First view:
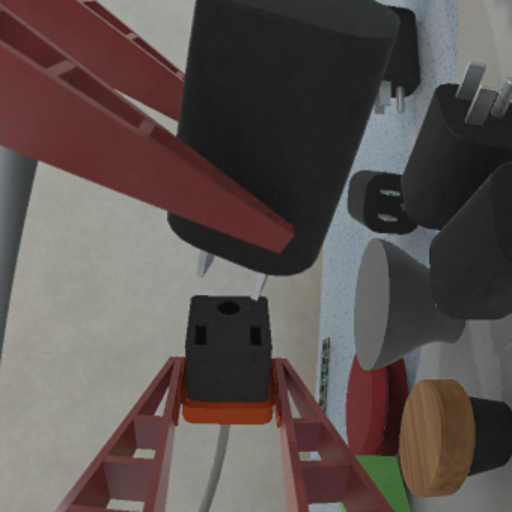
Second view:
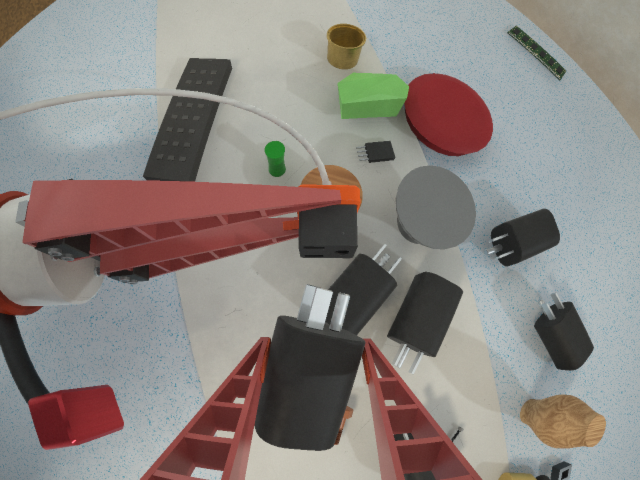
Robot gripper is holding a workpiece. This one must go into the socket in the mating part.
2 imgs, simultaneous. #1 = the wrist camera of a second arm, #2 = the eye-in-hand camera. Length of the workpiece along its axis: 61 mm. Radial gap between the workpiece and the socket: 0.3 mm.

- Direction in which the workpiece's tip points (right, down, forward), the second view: [0.26, -0.96, 0.11]
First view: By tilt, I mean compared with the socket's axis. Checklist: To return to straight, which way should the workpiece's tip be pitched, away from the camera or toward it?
The tip should be pitched 14° toward the camera.
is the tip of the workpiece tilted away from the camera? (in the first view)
yes
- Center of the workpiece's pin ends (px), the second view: (331, 290)
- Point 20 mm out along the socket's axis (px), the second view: (327, 303)
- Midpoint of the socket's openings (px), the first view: (228, 321)
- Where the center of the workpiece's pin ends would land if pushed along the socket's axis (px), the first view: (238, 317)
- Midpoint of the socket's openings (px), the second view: (327, 252)
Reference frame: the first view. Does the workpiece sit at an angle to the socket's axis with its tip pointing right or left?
Left
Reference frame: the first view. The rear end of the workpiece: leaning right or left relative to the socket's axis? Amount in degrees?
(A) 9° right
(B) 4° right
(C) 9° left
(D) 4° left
A
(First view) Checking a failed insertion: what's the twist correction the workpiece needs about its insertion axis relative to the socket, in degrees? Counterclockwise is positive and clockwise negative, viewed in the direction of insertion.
20°
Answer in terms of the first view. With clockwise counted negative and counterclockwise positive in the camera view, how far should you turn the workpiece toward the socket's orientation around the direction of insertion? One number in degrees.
+20°
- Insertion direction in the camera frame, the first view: [-0.01, 0.92, 0.39]
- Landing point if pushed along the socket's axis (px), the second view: (331, 253)
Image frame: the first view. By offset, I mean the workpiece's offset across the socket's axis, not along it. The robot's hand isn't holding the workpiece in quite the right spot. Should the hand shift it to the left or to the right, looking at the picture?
It should shift it to the left.
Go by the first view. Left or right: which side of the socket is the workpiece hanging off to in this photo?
right
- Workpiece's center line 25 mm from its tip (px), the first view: (262, 175)
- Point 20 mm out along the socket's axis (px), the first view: (229, 247)
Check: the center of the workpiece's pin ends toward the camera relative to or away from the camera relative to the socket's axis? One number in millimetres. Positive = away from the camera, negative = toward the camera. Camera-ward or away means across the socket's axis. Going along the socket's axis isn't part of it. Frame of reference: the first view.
2
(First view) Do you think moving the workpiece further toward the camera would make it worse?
No
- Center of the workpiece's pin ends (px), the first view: (239, 265)
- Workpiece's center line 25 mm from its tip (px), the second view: (314, 351)
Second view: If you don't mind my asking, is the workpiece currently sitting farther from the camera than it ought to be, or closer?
farther
